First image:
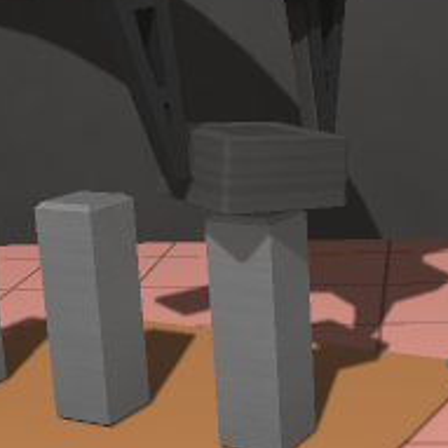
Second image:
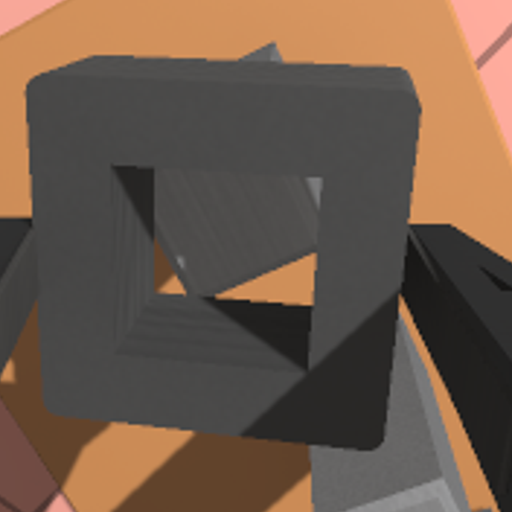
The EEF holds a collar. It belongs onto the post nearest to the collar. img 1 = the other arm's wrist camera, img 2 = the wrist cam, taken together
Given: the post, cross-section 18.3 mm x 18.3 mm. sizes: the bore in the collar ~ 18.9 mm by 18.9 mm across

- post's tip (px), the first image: (255, 210)
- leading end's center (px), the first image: (250, 199)
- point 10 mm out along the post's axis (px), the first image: (253, 170)
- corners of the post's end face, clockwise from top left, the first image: (212, 214), (245, 202), (298, 206), (267, 219)
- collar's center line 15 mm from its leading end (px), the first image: (252, 138)
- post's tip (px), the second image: (225, 213)
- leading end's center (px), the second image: (237, 219)
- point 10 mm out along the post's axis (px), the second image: (218, 243)
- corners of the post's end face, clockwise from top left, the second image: (135, 183), (256, 124), (315, 244), (196, 295)
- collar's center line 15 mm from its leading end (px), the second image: (214, 264)
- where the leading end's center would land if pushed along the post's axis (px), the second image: (239, 211)
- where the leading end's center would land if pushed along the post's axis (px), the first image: (251, 211)
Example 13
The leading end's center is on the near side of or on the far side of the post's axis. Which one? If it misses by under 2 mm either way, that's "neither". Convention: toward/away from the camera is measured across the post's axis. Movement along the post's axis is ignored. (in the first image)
neither
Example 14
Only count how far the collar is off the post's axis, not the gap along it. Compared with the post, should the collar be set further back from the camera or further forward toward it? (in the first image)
Further back
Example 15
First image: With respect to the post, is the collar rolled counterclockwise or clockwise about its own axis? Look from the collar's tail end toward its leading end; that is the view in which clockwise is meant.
clockwise
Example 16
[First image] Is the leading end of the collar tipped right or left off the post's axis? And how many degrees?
left, 5.0°
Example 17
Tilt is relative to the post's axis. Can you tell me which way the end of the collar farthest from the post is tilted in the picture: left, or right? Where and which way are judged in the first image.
Right
